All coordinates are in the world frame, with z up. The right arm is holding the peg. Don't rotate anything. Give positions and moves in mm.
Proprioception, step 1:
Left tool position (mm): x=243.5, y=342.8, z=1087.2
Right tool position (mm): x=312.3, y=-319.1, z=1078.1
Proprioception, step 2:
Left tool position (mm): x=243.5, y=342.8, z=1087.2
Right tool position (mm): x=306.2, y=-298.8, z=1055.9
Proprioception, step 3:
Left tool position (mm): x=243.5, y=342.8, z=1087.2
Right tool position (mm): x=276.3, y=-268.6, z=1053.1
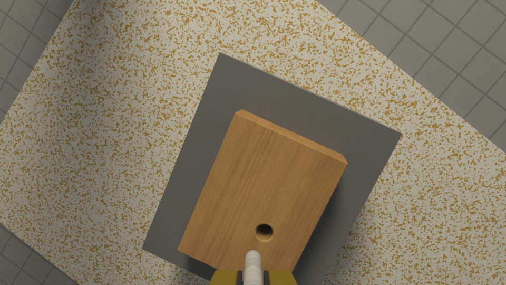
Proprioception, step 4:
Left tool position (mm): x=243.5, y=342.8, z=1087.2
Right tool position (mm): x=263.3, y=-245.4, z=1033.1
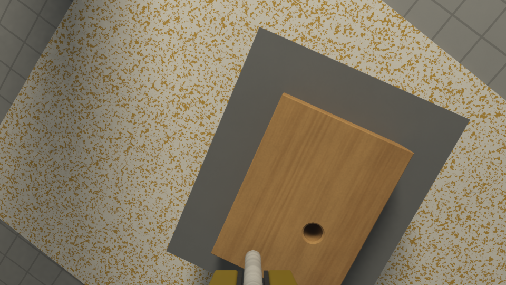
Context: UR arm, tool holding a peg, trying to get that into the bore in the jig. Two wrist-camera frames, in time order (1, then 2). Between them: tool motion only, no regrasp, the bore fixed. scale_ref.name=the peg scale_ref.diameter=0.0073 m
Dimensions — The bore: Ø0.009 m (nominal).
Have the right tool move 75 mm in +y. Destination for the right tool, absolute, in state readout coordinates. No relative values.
x=263.3, y=-170.4, z=1033.1
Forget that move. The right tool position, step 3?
x=276.3, y=-268.6, z=1053.1
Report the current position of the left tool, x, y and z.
x=243.5, y=342.8, z=1087.2
